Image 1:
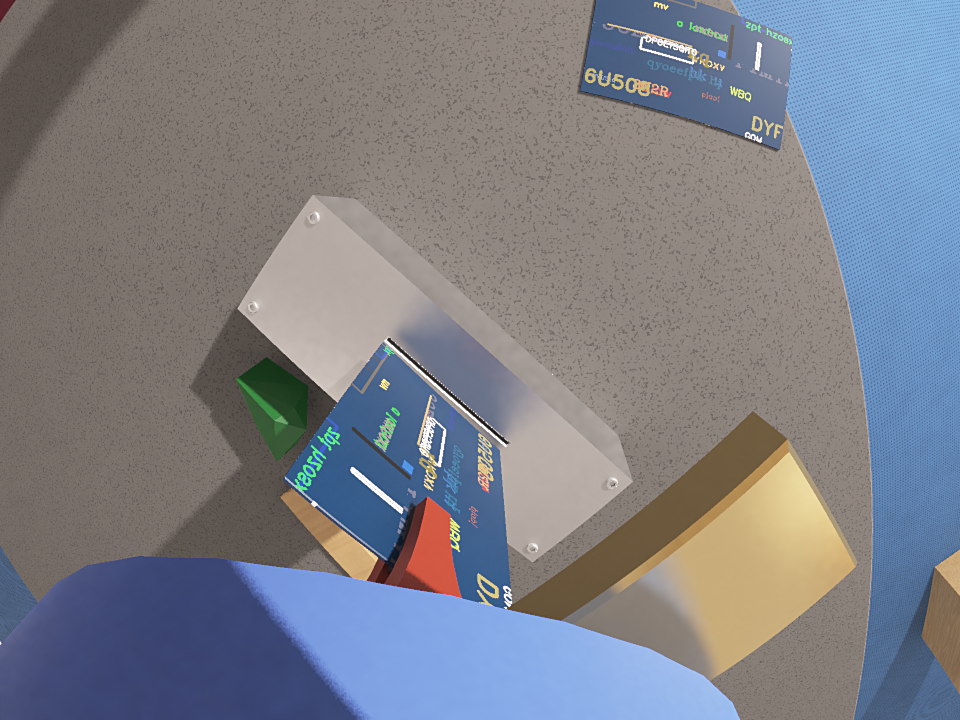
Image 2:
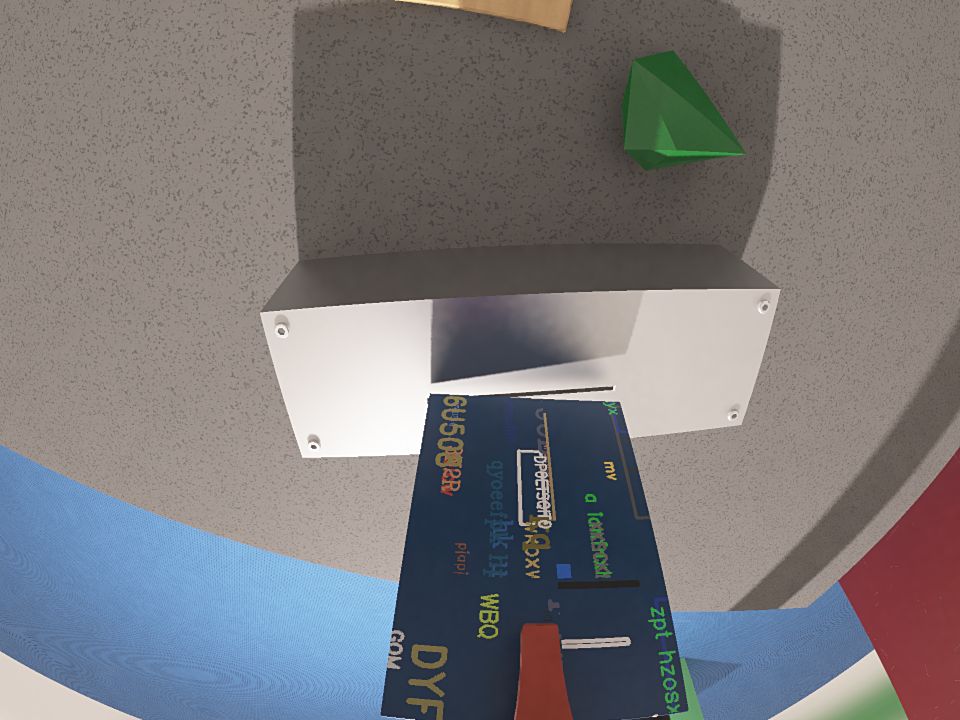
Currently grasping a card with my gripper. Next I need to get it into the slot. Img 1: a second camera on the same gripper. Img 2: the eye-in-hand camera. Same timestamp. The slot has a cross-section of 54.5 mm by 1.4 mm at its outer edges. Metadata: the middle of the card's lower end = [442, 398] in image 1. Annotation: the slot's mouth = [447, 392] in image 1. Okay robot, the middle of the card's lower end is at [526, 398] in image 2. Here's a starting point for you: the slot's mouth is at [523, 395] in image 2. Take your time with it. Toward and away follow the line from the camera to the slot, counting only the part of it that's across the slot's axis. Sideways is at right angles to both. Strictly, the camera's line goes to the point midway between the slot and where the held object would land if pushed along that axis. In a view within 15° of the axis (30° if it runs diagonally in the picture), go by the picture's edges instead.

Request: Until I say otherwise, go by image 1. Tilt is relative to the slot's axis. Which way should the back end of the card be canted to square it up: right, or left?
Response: It should be canted left.
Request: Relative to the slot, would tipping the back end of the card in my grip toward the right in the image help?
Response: No
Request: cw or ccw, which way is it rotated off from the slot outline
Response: cw
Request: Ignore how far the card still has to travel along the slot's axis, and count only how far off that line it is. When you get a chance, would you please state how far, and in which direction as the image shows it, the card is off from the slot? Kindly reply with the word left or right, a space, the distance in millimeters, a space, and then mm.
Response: left 0.7 mm
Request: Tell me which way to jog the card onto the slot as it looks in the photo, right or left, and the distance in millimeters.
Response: Right, 0.7 millimeters
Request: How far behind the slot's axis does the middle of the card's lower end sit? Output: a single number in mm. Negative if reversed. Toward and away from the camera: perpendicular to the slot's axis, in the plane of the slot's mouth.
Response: 1.3
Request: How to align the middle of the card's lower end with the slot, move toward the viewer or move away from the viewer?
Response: Toward
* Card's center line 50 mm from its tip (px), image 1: [426, 475]
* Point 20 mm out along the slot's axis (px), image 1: [435, 415]
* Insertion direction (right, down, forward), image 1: [0.12, -0.28, 0.95]
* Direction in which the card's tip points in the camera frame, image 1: [0.00, -0.29, 0.96]
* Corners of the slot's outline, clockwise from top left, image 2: [431, 398], [611, 387], [610, 391], [431, 402]
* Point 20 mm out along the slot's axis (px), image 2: [533, 440]
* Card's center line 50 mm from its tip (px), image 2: [534, 554]
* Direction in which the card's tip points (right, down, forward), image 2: [0.03, -0.59, 0.81]
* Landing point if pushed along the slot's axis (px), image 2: [524, 390]
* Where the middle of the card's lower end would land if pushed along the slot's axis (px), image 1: [444, 395]
